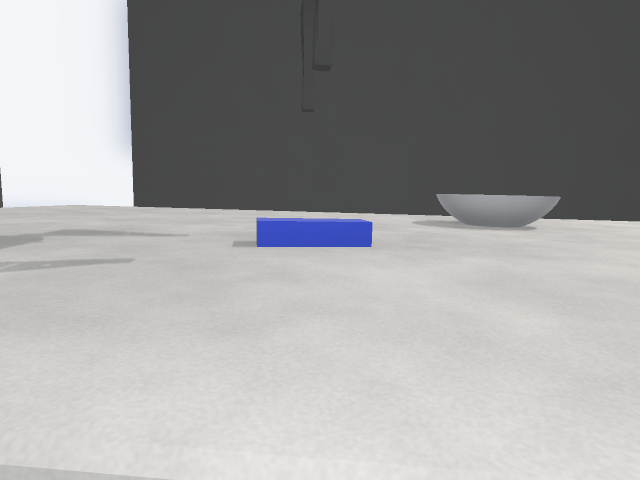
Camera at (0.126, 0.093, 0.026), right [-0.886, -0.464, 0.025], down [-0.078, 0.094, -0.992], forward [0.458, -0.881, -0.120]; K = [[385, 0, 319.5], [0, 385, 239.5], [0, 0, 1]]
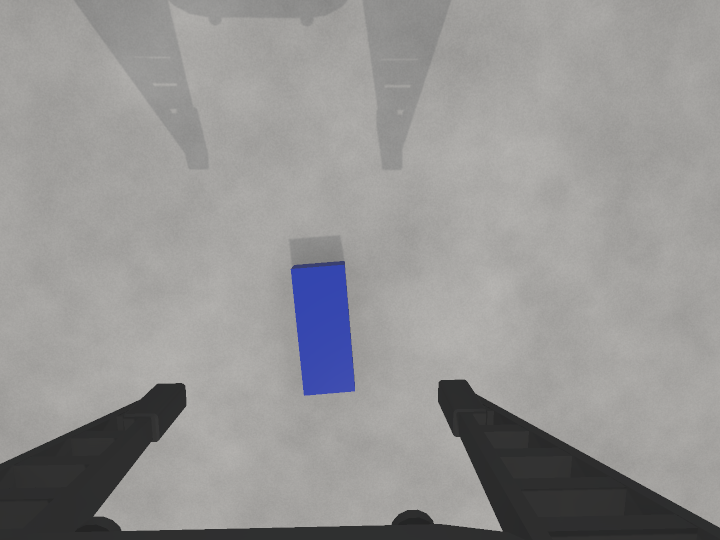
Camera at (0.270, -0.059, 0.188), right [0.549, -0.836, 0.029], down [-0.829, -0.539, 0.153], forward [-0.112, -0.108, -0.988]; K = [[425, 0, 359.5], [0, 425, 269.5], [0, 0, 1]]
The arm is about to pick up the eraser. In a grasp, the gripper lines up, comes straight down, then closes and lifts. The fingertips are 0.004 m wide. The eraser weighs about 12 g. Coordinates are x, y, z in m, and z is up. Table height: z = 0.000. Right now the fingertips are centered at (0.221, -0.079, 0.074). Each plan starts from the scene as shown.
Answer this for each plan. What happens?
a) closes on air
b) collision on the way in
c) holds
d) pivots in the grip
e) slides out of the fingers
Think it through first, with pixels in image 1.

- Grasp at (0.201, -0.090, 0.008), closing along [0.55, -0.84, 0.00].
Open fingertips: (342, 223) and (368, 237)
Their height above the table: 0.008 m
Way in: clear.
The fingers overlap it by 0.004 m from their tips.
Width at the pads: 0.022 m
Once gripped, the pads press on it head-on.
Weight: about 12 g
Center of mass: (312, 231), 0.021 m horizontally from the middle of where it's gripped
The pads can hold that.
Answer: c

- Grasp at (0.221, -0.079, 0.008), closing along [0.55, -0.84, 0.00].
Open fingertips: (306, 222) and (316, 235)
Their height above the table: 0.008 m
Way in: clear.
The fingers overlap it by 0.004 m from their tips.
Width at the pads: 0.022 m
Once gripped, the pads press on it head-on.
Weight: about 12 g
Center of mass: (312, 231), 0.001 m horizontally from the middle of where it's gripped
The pads can hold that.
Answer: c

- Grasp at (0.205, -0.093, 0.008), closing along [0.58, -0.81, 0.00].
Open fingertips: (337, 223) and (367, 236)
Their height above the table: 0.008 m
Way in: clear.
The fingers overlap it by 0.005 m from their tips.
Width at the pads: 0.022 m
Once gripped, the pads press on it head-on.
Weight: about 12 g
Center of mass: (312, 231), 0.020 m horizontally from the middle of where it's gripped
The pads can hold that.
Answer: c
